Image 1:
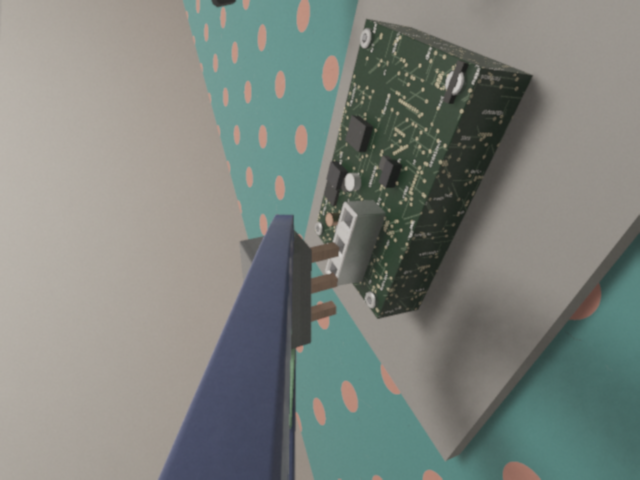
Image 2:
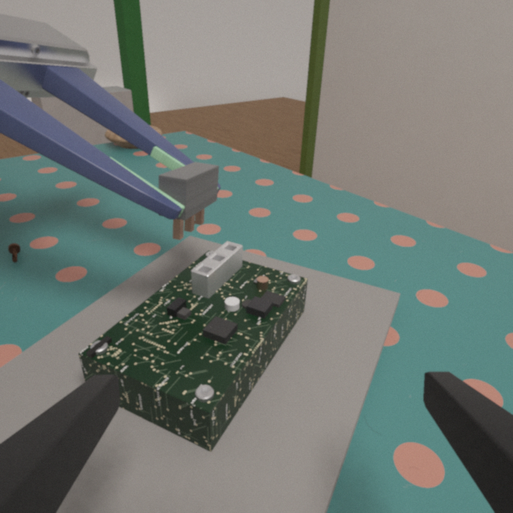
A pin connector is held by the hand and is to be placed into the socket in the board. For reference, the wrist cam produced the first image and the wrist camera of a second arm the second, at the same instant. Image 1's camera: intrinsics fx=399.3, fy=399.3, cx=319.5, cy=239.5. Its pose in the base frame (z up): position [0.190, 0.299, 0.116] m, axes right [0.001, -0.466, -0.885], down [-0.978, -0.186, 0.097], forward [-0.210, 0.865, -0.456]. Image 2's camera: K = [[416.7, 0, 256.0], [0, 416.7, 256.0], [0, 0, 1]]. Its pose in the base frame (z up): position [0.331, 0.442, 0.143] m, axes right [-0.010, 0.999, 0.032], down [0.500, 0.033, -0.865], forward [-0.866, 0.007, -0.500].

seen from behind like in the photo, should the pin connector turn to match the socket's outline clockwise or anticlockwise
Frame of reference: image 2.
clockwise
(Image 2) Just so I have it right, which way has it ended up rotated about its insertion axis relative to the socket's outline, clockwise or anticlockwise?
Anticlockwise
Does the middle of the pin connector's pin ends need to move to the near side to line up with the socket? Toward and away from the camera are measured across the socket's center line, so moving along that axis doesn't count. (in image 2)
Yes
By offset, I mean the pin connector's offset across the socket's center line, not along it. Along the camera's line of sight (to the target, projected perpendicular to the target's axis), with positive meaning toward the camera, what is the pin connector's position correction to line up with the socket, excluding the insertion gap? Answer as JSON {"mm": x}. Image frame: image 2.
{"mm": 9}
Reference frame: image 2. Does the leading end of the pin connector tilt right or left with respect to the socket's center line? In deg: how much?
Left, 4°
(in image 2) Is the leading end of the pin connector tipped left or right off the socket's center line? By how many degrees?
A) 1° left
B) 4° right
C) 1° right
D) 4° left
D
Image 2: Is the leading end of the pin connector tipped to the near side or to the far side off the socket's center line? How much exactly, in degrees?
Near side, 6°
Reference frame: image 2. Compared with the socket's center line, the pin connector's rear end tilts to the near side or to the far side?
Far side
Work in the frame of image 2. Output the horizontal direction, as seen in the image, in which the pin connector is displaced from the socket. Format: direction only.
left
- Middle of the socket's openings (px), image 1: (339, 245)
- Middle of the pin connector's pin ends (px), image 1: (335, 279)
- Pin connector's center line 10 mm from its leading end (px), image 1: (308, 286)
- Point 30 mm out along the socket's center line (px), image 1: (263, 255)
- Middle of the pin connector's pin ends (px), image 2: (189, 230)
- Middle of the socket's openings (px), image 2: (218, 256)
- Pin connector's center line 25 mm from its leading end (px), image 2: (190, 179)
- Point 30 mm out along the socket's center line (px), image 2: (217, 199)
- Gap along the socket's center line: 10 mm
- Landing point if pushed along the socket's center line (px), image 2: (190, 248)
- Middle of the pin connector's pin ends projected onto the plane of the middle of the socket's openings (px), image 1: (360, 275)
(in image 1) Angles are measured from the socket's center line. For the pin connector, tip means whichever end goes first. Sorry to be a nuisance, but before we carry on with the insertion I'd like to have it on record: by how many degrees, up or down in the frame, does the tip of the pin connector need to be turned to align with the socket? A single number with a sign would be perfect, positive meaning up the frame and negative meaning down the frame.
-6°
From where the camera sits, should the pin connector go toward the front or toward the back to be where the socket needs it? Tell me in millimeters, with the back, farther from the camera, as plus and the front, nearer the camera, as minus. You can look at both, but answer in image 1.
+12 mm
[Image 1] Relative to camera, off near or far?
Near
